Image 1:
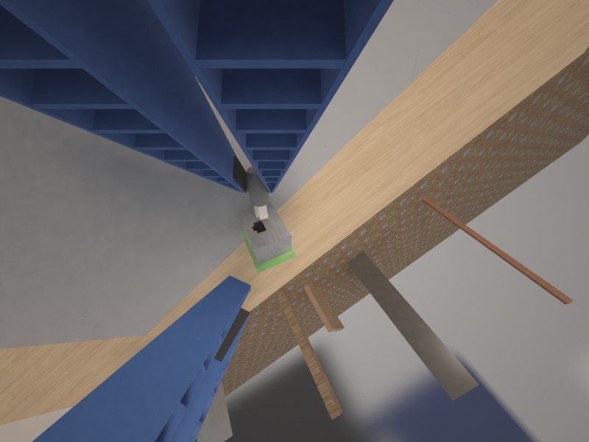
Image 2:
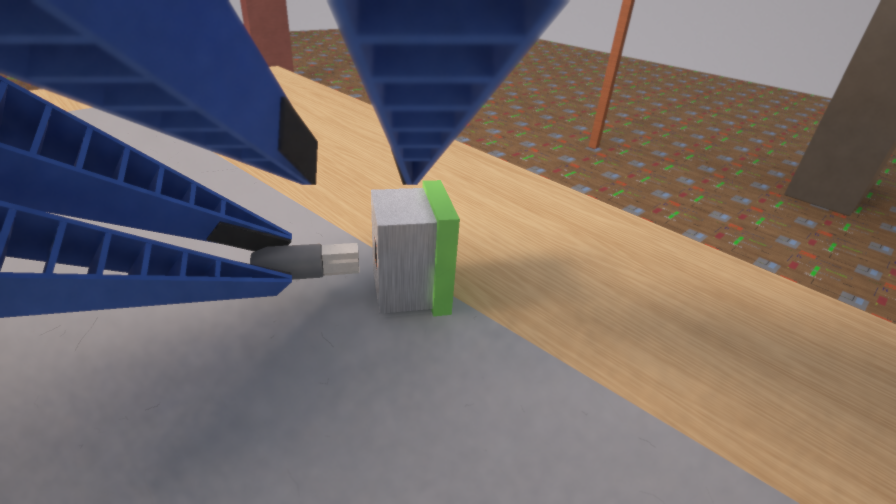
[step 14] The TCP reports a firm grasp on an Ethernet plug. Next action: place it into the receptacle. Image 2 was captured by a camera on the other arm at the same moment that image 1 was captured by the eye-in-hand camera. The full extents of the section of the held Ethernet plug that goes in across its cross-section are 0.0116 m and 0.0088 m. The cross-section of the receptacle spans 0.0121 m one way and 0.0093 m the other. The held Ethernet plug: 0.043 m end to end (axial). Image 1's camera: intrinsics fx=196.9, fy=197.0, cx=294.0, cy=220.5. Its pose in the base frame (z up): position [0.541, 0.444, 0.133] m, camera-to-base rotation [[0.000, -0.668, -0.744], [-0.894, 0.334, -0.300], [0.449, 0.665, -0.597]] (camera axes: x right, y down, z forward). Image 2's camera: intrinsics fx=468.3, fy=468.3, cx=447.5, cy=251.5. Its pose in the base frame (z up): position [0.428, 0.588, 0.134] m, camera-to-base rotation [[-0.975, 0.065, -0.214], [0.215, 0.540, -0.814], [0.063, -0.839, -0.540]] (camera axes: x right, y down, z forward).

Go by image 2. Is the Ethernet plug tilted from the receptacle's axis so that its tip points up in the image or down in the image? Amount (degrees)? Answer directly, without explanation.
0 deg
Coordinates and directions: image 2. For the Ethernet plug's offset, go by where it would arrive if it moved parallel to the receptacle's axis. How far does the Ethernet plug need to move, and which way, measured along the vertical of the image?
1.6 mm toward the top
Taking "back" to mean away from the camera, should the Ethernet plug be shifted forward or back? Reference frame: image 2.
forward
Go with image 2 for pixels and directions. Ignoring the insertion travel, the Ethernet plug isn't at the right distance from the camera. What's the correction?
Bring it closer to the camera.
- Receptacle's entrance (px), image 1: [259, 226]
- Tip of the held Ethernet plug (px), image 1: [262, 214]
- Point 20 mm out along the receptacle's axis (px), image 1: [256, 209]
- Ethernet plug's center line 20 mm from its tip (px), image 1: [259, 196]
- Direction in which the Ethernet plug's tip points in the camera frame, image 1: [0.00, 0.67, 0.74]
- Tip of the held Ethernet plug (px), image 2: [358, 258]
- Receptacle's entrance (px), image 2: [375, 253]
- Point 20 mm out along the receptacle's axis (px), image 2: [326, 256]
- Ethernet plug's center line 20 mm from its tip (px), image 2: [310, 261]
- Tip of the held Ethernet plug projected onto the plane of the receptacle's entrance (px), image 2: [374, 257]
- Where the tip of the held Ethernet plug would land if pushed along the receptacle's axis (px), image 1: [263, 220]
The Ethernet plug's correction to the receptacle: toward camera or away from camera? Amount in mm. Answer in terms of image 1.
Toward camera, 6.6 mm.
